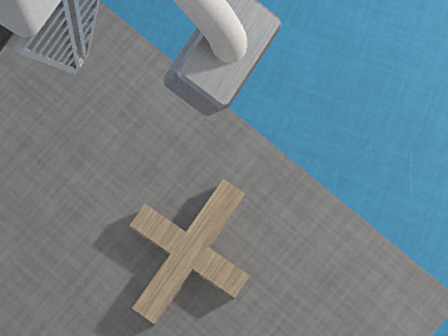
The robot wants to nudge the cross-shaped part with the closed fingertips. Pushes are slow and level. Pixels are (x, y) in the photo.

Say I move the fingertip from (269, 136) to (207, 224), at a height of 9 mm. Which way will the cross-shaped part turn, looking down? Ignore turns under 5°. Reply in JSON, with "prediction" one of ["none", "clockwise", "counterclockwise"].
{"prediction": "none"}
